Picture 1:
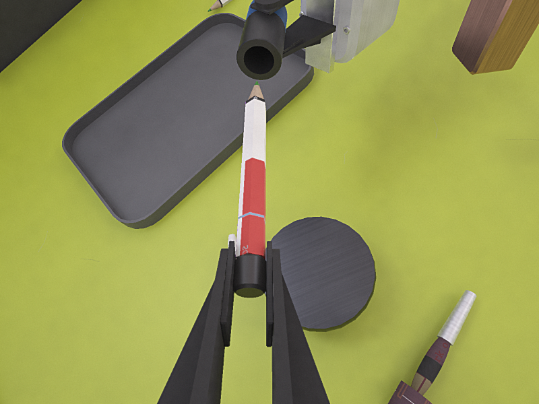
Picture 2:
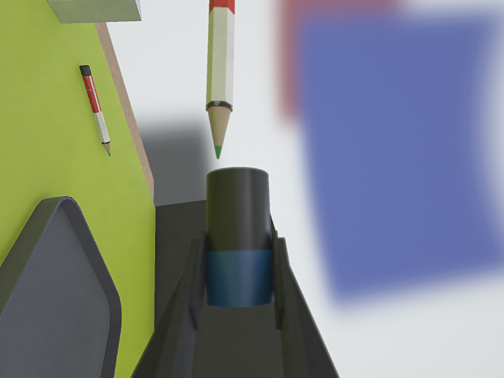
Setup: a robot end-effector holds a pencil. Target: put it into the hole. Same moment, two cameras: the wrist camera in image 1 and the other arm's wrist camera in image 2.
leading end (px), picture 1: (256, 82)
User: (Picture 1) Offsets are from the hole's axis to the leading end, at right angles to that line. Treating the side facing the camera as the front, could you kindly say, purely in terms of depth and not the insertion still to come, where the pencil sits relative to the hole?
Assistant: Behind it
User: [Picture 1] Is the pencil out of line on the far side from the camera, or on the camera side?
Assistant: On the far side from the camera, 7.5 mm.
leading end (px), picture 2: (217, 158)
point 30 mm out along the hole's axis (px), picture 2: (236, 102)
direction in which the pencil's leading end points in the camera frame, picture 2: [-0.01, 0.99, -0.11]
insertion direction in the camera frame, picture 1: [0.10, -0.83, 0.55]
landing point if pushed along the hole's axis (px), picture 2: (218, 176)
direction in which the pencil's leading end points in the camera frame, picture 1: [0.00, -0.81, 0.59]
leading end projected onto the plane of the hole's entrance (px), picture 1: (258, 73)
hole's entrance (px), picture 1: (258, 60)
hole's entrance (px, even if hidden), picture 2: (237, 175)
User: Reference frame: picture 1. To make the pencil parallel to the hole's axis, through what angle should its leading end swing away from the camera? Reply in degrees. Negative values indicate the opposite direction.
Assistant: -4.0
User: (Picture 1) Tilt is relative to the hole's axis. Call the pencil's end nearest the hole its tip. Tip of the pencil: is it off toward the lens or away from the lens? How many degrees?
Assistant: Away from the lens, 4.0°
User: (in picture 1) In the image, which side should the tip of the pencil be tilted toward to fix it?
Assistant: Right
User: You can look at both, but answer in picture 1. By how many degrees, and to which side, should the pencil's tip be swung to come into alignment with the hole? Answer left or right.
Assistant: 5.0 degrees, right
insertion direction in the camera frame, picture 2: [0.03, 0.98, -0.21]
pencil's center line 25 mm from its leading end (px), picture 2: (219, 96)
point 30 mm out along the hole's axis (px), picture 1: (251, 99)
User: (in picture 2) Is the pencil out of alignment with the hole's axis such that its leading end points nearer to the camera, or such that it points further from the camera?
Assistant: further
